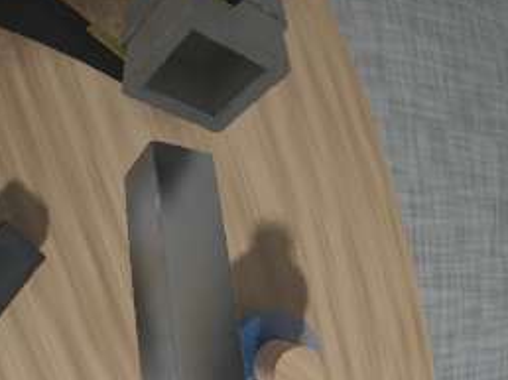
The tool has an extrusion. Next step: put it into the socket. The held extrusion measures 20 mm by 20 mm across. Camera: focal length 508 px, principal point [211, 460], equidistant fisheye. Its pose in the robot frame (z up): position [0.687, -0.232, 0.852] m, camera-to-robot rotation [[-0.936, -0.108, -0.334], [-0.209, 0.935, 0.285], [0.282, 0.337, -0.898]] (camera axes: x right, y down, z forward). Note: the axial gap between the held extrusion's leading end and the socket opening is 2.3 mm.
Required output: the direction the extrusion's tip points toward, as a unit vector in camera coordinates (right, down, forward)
[-0.12, -0.99, 0.06]
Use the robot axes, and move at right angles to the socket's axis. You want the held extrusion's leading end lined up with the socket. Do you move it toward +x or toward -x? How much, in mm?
+x, 0.7 mm
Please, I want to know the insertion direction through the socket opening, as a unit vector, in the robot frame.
[0.08, -0.88, -0.46]
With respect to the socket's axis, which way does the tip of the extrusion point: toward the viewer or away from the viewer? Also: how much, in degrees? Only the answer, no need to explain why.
Toward, 4 degrees
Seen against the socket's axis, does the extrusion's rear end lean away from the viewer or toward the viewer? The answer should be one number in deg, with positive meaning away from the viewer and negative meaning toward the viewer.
4
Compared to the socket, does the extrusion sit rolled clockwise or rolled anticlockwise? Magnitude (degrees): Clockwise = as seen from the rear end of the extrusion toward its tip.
Anticlockwise, 4 degrees
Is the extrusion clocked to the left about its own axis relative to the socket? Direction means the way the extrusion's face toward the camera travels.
Yes
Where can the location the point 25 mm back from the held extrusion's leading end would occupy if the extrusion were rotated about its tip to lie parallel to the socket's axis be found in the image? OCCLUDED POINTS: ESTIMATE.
[165, 235]
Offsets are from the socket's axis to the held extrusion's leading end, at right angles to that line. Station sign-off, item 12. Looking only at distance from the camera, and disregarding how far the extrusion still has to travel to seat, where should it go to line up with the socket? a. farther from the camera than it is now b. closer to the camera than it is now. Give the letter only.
b
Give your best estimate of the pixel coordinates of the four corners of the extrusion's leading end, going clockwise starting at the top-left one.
[151, 139], [214, 154], [181, 190], [122, 179]
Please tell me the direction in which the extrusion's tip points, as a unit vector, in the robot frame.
[0.20, -0.88, -0.42]
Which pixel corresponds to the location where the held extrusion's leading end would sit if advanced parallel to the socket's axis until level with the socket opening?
[167, 160]
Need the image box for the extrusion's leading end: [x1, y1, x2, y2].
[122, 139, 214, 190]
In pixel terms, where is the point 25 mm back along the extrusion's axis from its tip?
[175, 238]
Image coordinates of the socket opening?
[204, 78]
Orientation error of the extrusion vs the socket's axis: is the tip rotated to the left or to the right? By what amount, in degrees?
Left, 6 degrees
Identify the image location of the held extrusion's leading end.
[167, 166]
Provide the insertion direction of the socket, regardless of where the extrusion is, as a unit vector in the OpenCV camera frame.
[-0.02, -0.99, 0.14]
